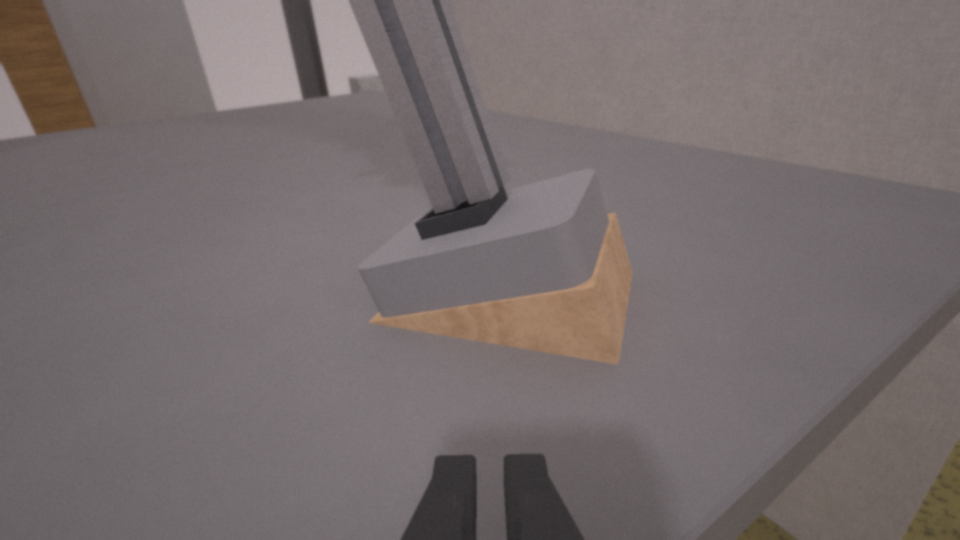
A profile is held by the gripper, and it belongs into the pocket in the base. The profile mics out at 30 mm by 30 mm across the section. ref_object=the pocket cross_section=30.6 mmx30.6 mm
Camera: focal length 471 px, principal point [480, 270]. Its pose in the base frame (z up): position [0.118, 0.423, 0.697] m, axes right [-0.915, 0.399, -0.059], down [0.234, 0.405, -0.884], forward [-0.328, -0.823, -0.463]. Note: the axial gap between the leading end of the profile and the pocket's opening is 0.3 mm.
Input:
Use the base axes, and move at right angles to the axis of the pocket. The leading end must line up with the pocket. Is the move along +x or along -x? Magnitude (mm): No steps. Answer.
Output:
7.1 mm +x
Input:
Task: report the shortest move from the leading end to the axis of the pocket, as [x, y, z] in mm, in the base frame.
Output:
[7.1, -1.8, -2.1]
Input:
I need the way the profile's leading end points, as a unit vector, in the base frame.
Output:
[-0.22, 0.22, -0.95]
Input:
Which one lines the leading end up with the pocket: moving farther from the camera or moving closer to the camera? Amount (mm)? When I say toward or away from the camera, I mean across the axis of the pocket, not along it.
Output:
Unclear from this view: probably between 6.0 mm closer and 5.0 mm farther. A closer look or another angle would help.
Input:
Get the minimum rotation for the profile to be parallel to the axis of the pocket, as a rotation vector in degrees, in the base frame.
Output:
[0, 0, 0]
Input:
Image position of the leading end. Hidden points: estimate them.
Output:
[473, 195]
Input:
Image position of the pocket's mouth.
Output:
[459, 202]
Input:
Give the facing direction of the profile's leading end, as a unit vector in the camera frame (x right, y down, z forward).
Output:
[0.34, 0.88, 0.33]
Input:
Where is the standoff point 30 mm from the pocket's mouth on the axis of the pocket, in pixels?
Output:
[436, 142]
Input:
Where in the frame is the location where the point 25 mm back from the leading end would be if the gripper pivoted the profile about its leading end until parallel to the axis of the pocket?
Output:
[455, 146]
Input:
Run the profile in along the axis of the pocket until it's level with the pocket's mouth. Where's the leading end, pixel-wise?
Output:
[474, 196]
